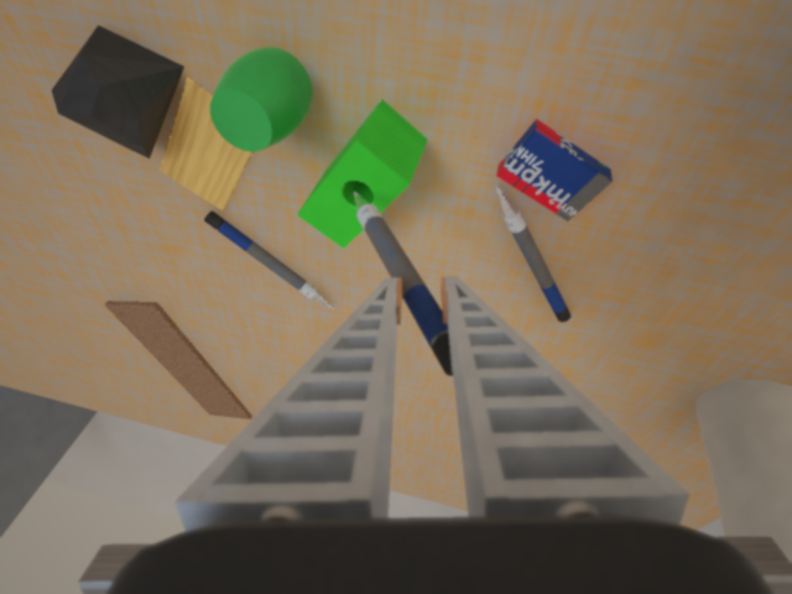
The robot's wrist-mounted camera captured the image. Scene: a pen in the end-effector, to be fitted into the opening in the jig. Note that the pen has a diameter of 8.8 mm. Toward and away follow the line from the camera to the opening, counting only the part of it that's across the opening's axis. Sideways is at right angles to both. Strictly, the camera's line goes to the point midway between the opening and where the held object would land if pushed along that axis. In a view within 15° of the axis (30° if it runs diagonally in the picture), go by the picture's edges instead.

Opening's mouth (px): (357, 195)
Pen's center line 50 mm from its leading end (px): (393, 256)
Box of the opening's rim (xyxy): [342, 181, 373, 208]
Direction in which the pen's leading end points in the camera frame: [-0.35, -0.61, 0.71]
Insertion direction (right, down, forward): [0.22, -0.71, 0.67]
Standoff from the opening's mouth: 6.4 mm
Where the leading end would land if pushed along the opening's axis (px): (359, 184)
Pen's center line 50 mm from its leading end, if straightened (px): (313, 270)
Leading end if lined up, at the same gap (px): (353, 203)
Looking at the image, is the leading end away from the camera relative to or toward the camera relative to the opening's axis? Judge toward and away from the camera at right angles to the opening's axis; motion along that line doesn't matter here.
Toward
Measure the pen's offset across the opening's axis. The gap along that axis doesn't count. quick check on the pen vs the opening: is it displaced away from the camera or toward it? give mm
toward the camera, 5.8 mm
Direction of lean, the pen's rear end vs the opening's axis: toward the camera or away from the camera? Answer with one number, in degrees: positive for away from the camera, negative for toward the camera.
-22
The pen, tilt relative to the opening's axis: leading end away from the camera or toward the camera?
Away
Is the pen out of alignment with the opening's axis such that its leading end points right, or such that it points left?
Left
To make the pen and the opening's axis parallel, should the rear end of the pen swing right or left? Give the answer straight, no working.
Left
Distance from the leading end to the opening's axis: 6.0 mm
